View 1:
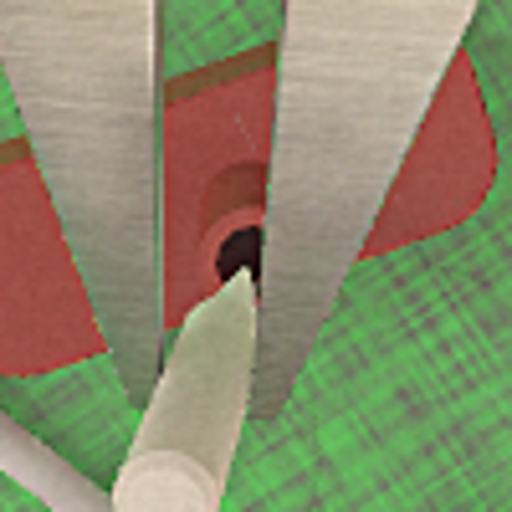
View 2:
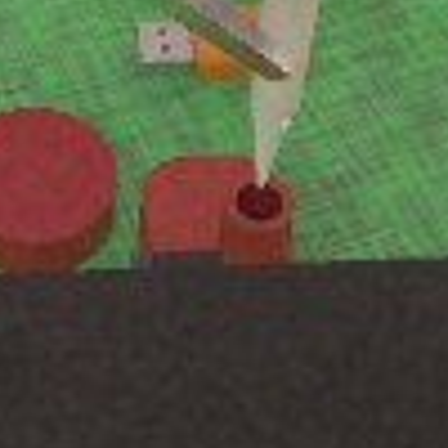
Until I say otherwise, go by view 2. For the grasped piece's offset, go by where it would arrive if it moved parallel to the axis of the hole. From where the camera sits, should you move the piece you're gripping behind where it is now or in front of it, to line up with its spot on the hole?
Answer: Behind
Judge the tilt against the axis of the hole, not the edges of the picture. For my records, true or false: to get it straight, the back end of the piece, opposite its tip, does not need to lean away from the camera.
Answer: False
